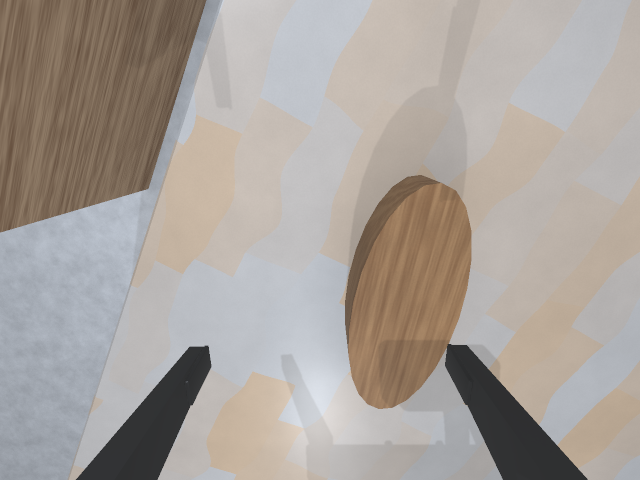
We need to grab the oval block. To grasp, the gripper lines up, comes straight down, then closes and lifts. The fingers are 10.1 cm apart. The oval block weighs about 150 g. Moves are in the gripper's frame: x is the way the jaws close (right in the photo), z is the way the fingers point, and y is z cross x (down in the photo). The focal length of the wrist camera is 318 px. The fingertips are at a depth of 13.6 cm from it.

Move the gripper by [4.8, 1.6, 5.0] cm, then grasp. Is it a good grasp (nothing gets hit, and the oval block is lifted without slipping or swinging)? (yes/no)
yes

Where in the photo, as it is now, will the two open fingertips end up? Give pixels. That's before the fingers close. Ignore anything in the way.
[322, 321] and [494, 320]

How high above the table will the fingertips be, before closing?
3.2 cm

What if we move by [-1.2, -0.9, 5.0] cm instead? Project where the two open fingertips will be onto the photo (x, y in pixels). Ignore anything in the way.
[217, 286] and [394, 284]

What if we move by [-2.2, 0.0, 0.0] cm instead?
[159, 355] and [393, 354]

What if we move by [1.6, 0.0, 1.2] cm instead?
[253, 339] and [472, 338]

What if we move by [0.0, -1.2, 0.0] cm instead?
[206, 331] and [448, 329]
